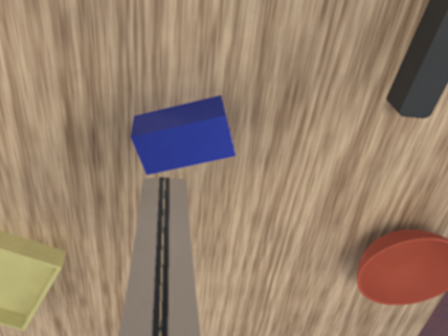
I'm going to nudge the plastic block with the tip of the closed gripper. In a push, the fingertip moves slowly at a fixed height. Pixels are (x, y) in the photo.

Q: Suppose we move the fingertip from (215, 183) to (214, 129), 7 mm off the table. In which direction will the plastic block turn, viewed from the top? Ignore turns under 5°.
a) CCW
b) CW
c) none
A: a
